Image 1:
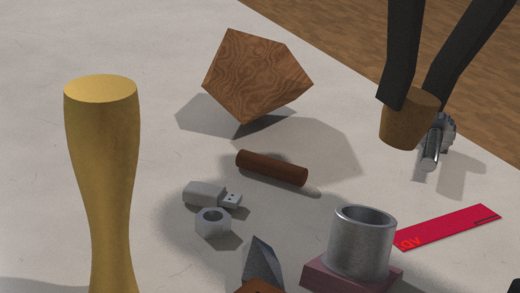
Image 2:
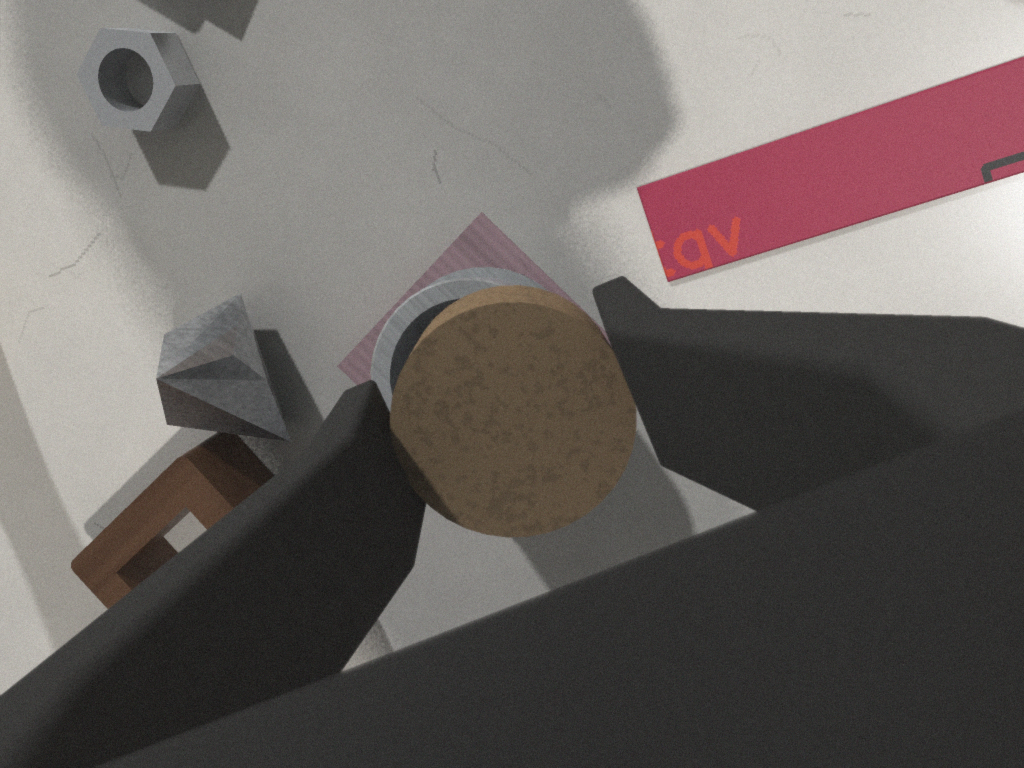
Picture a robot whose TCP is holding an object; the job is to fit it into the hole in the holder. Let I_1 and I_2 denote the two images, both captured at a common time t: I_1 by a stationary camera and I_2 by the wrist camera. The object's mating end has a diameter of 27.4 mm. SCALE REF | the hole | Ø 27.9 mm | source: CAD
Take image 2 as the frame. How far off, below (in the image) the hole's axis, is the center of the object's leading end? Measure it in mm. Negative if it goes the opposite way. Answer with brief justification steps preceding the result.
Leading end at (512, 361), hole at (467, 377)
Gap along the axis ≈ 41.9 mm
Pushed straight in, it lands at (530, 343)
Its miss has a component of 34.2 px up in the image
Scale that way ≈ 5.67 px/mm
Offset = 34.2 / 5.67 = 6.0 mm
=> -6.0
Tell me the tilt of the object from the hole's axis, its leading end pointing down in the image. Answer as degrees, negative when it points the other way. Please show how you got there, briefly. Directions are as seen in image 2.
Leading end at (512, 361)
20 mm back along its center line: (512, 401)
If it were straight, that would be at (500, 373)
The difference has a component of 28.7 px down in the image
At about 8.0 px/mm, that's 28.7 / 8.0 = 3.6 mm
Its tail end leans asin(3.6 / 20) = 10° that way, so its leading end points up in the image
=> -10
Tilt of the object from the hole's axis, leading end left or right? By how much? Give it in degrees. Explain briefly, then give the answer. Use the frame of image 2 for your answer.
Leading end at (512, 361)
20 mm back along its center line: (512, 401)
If it were straight, that would be at (500, 373)
The difference has a component of 12.5 px right
At about 8.01 px/mm, that's 12.5 / 8.01 = 1.6 mm
Its tail end leans asin(1.6 / 20) = 5° that way, so its leading end points left
=> left, 5°
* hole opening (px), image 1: (366, 215)
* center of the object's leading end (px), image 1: (396, 141)
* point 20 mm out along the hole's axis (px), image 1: (373, 181)
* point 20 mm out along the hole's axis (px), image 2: (453, 388)
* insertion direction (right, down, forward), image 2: [0.08, -0.10, 0.99]
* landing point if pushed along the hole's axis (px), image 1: (380, 212)
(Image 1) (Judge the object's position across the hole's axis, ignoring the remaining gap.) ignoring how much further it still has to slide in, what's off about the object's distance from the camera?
it's too far
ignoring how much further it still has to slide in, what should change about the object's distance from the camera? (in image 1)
make it closer
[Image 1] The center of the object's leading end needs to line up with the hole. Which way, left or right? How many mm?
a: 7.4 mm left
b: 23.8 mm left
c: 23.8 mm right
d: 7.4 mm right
a
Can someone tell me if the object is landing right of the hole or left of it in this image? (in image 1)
It's landing right of it.
